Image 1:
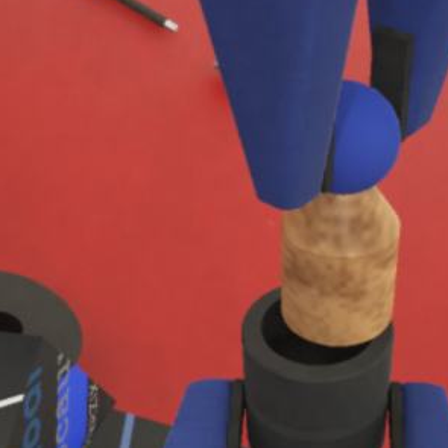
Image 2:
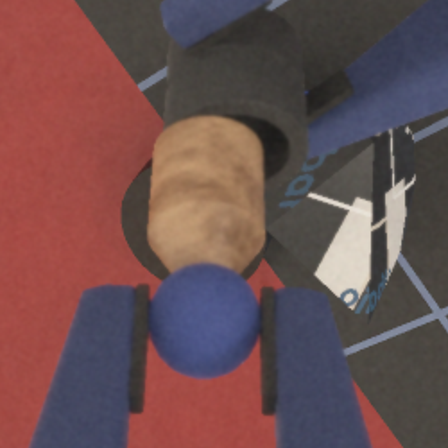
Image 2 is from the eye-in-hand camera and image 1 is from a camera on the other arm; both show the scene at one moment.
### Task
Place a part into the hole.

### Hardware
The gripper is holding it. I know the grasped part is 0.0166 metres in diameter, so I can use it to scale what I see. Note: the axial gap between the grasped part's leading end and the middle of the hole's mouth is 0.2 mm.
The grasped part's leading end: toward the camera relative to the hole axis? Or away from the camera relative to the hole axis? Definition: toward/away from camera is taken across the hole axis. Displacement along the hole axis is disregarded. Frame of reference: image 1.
away
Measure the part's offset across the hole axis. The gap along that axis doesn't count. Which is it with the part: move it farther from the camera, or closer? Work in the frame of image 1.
Move it closer to the camera, 3 mm.
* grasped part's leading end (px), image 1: [336, 310]
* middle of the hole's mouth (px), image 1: [318, 325]
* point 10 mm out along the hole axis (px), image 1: [319, 271]
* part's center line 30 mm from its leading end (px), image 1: [343, 134]
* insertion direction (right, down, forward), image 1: [-0.03, 0.82, 0.57]
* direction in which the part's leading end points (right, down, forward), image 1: [-0.03, 0.82, 0.57]
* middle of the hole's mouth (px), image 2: [235, 151]
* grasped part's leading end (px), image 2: [208, 151]
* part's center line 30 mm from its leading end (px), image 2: [204, 323]
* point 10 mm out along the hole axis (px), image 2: [236, 203]
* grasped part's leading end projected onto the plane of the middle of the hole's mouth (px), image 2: [208, 150]
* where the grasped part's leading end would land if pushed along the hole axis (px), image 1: [336, 311]
